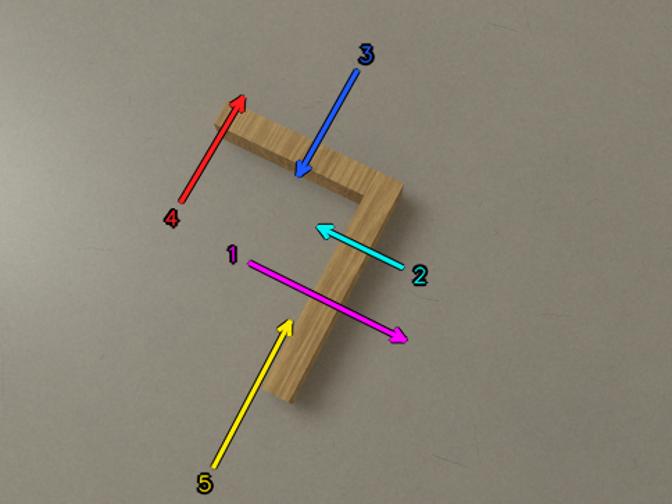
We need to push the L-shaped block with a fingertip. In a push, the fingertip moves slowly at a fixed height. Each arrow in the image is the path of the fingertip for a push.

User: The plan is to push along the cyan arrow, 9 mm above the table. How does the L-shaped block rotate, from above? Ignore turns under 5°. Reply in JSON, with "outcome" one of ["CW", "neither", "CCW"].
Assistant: {"outcome": "neither"}
